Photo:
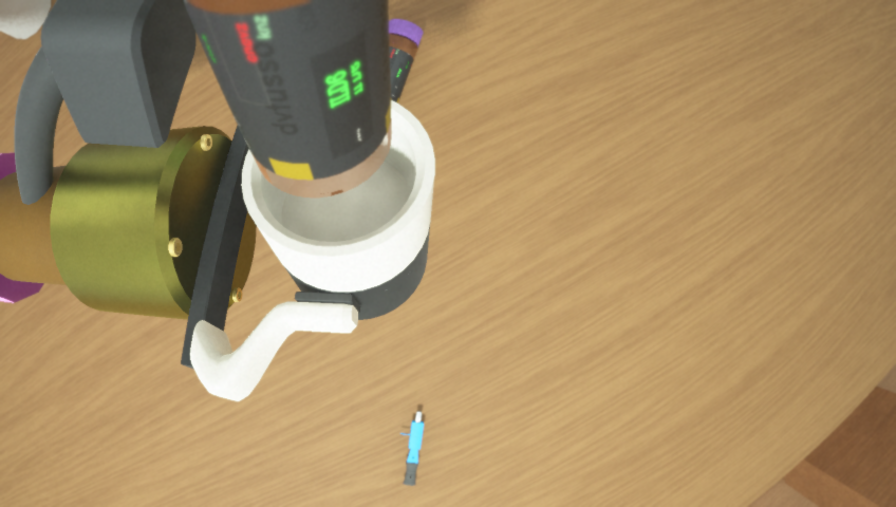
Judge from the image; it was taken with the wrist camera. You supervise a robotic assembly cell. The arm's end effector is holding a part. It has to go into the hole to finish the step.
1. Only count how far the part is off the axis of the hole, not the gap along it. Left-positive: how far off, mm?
1.5 mm

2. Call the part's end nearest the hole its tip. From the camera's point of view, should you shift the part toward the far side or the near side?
The far side

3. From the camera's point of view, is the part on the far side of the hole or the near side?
The near side
